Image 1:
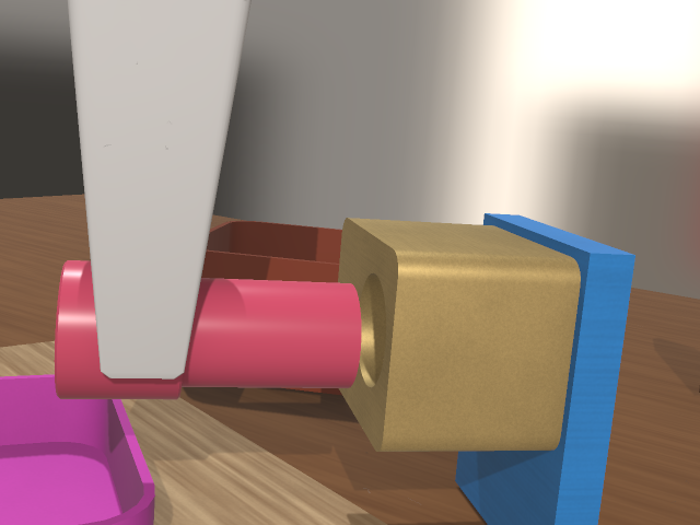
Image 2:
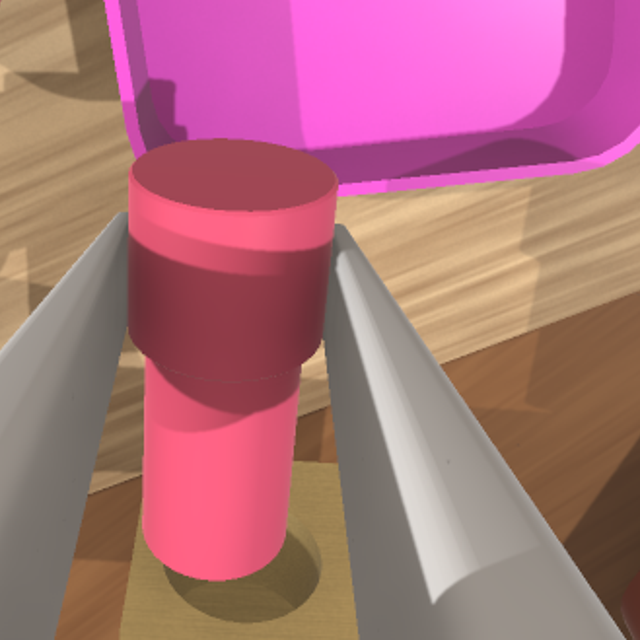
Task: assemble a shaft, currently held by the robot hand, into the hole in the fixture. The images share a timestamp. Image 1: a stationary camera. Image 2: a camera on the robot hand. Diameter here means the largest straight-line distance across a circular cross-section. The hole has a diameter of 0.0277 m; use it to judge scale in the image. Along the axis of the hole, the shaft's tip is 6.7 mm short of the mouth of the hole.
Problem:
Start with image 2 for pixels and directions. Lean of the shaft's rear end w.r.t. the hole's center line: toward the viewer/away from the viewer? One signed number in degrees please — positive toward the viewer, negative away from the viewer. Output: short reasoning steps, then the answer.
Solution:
If it were straight, the shaft would be seen about 47° from end-on
It's seen about 47° from end-on
Its rear end leans 47 - 47 = 0°
Final answer: 0

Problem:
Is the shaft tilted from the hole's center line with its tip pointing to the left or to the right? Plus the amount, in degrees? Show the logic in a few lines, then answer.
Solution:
Tip at (214, 522)
50 mm back along its center line: (229, 260)
If it were straight, that would be at (232, 260)
The difference has a component of 3.3 px to the left
At about 6.66 px/mm, that's 3.3 / 6.66 = 0.5 mm
Its rear end leans asin(0.5 / 50) = 1° that way, so its tip points to the right
Final answer: Right, 1 degree
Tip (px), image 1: (348, 335)
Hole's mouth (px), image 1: (370, 329)
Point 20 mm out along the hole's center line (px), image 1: (289, 327)
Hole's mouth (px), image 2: (242, 555)
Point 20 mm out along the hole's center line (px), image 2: (250, 461)
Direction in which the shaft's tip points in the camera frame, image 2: [-0.05, 0.93, 0.36]
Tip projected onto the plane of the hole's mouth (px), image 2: (212, 552)
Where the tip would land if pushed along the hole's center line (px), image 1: (376, 336)

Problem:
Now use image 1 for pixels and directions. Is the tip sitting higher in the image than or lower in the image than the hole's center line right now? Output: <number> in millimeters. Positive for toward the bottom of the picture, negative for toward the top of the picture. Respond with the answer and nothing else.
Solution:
1.5

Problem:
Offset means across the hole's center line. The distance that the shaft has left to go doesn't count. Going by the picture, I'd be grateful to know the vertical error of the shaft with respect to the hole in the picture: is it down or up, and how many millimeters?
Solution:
Down, 1.5 mm
